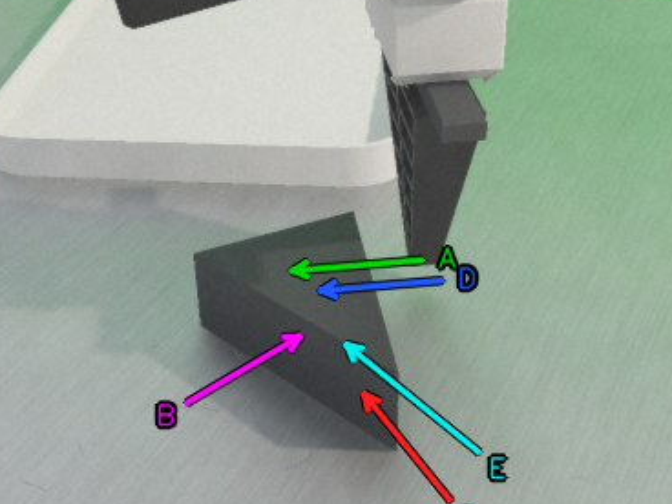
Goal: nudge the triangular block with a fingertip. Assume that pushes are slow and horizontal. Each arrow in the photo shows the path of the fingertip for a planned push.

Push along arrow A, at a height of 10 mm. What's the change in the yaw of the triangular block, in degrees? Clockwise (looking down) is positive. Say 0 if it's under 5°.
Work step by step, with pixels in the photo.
The push goes from (422, 260) to (292, 270).
In the photo, it goes mostly left.
The center of mass is at (312, 311). Projected to the push's height, it's at (313, 323).
The push's line passes above the center of mass.
Pushing left, above the center of mass, turns it counterclockwise.
Answer: -33
